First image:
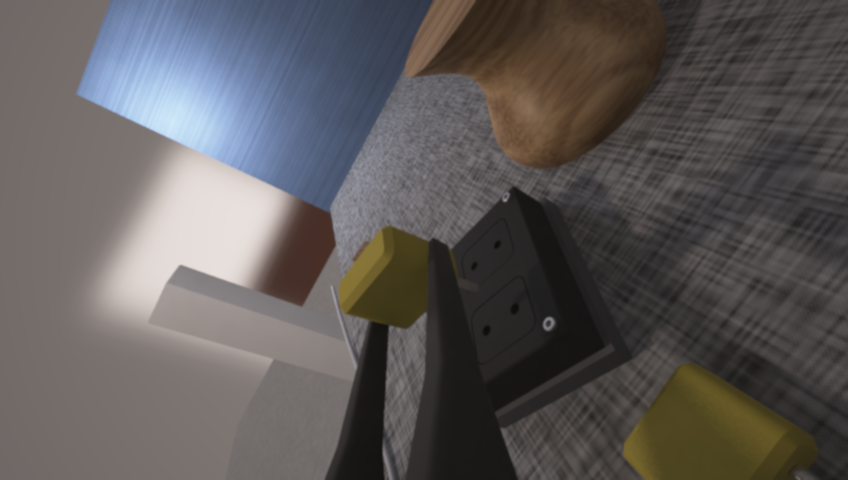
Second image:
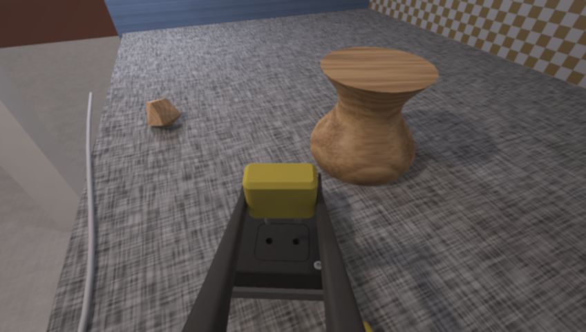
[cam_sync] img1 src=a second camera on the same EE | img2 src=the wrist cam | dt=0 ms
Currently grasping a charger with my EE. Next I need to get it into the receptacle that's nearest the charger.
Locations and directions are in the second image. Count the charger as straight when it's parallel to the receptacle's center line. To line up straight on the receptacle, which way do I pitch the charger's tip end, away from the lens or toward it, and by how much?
Toward the lens, 7°

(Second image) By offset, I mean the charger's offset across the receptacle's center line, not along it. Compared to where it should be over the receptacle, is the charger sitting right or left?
right

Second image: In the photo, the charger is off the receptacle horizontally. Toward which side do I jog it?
The left side

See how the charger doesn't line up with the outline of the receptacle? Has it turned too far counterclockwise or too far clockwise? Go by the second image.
counterclockwise
